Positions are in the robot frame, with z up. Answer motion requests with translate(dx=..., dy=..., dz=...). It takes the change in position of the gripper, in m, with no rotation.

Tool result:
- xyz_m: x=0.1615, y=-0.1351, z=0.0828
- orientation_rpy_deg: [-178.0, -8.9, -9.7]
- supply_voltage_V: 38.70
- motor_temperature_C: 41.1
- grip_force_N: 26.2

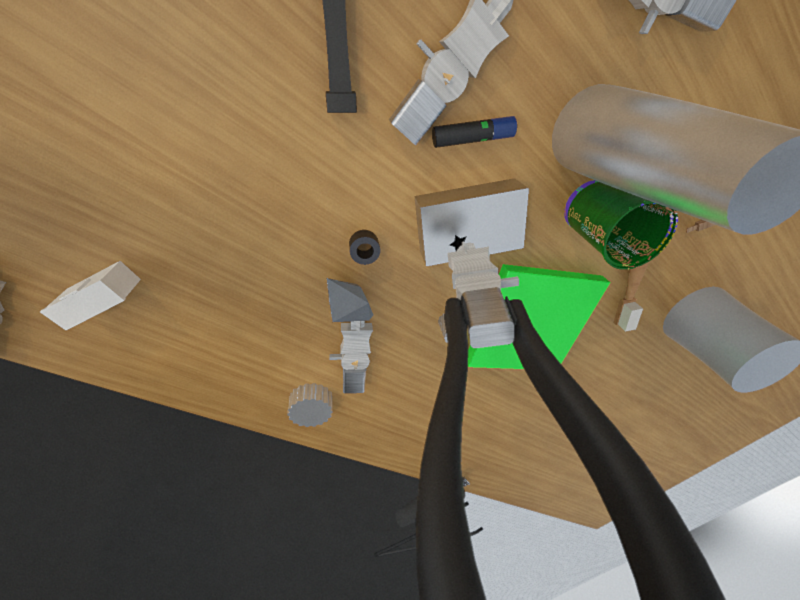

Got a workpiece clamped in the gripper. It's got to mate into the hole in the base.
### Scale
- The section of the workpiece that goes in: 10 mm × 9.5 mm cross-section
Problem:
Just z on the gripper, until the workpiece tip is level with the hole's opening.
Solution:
translate(dx=0.0000, dy=0.0000, dz=-0.0095)

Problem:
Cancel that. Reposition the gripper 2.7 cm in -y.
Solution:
translate(dx=0.0000, dy=-0.0270, dz=0.0000)

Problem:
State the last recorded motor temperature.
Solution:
41.1 C
